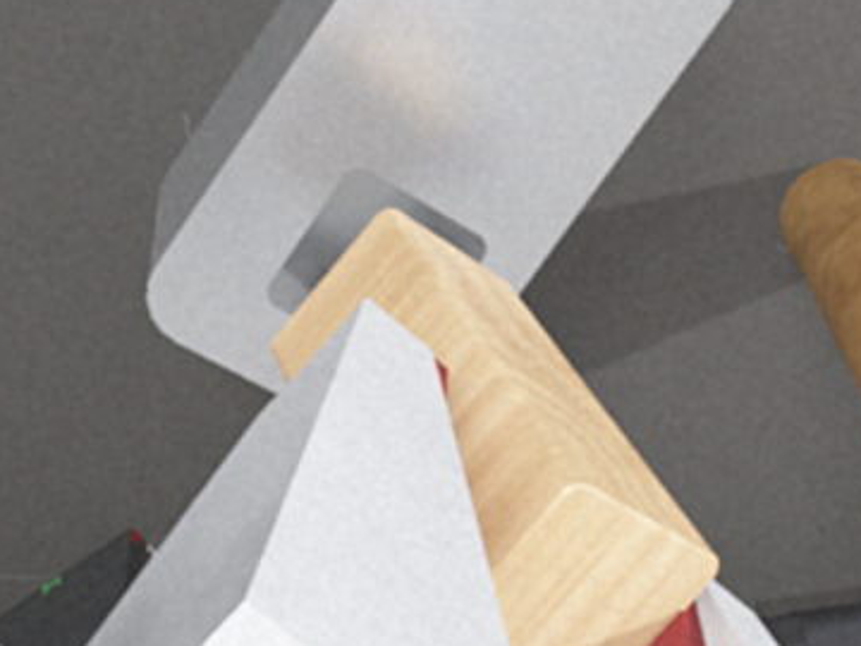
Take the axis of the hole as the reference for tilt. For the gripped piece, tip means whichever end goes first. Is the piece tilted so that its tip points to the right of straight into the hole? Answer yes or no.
no
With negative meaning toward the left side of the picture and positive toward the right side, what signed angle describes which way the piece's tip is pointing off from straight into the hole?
-11°
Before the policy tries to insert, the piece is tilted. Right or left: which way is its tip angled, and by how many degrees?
Left, 11 degrees
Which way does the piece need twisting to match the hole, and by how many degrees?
Counterclockwise, 6°
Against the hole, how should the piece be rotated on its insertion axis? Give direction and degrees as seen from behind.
Anticlockwise 6°
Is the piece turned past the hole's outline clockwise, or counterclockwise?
clockwise
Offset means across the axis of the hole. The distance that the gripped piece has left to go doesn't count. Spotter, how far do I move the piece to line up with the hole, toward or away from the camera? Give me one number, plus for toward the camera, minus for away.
-6.3 mm
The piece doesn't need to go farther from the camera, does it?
Yes, it does.
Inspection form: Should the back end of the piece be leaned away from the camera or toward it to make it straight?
The back end should be leaned 9° toward the camera.
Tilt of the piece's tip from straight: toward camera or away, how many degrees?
Toward, 9°
